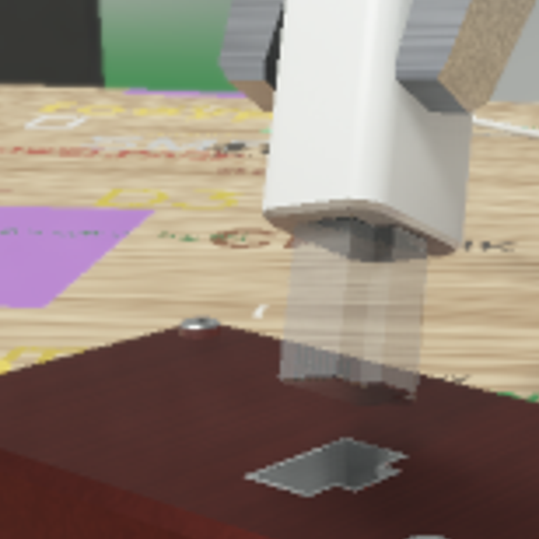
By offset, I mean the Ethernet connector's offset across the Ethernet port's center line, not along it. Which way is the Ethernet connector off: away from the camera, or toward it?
away

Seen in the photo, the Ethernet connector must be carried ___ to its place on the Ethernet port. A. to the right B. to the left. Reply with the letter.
B

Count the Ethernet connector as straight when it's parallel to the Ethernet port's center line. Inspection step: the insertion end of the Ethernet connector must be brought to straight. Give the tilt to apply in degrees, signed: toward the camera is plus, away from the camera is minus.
-29°

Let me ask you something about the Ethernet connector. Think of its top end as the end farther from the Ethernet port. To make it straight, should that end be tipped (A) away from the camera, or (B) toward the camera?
B

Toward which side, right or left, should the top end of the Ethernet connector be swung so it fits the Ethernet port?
left
